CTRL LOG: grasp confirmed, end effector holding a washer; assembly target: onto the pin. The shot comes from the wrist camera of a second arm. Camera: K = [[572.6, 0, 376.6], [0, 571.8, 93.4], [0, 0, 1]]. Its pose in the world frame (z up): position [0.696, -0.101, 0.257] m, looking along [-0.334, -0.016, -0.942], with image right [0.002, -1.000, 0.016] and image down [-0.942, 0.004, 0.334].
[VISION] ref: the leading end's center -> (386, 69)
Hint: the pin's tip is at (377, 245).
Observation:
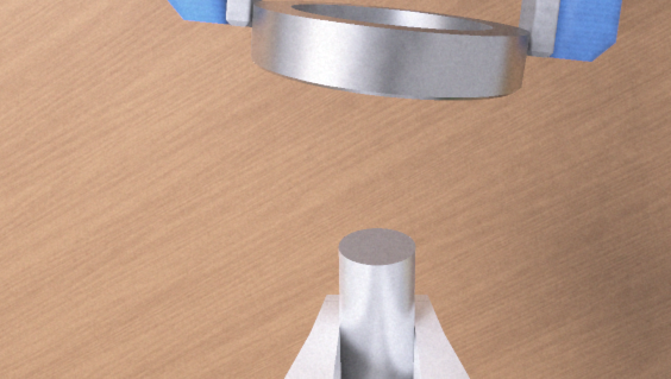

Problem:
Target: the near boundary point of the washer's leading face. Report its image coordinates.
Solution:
(387, 97)

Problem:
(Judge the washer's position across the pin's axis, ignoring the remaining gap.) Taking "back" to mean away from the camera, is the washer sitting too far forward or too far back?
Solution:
too far forward

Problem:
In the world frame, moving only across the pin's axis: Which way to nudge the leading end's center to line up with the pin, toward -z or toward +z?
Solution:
-z

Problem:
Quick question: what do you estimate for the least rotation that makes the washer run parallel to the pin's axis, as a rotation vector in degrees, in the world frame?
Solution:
[1, -1, 6]

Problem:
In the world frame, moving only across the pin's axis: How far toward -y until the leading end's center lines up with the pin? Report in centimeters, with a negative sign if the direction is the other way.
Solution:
-0.1

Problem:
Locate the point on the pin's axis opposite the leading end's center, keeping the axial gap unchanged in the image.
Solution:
(377, 49)

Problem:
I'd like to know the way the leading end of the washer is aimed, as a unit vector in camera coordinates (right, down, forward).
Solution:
[-0.10, 0.97, 0.21]

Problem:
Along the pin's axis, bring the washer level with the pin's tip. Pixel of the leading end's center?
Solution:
(385, 303)

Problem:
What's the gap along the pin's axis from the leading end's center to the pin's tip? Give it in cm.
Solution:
2.5 cm

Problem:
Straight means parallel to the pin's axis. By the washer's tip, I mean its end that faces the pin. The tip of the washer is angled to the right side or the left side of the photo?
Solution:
It is angled to the left side.

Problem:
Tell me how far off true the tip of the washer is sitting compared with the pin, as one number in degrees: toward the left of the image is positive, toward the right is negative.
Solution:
6°

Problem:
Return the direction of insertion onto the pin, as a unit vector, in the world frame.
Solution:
[-0.99, 0.00, 0.11]

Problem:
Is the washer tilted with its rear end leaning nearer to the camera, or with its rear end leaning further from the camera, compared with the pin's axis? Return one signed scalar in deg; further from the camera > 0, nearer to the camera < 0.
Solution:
1

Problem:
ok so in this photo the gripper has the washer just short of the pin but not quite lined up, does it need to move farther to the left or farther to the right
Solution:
farther to the left

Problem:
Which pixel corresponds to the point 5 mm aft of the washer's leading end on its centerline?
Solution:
(391, 16)

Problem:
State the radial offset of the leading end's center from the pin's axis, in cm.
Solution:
1.3 cm
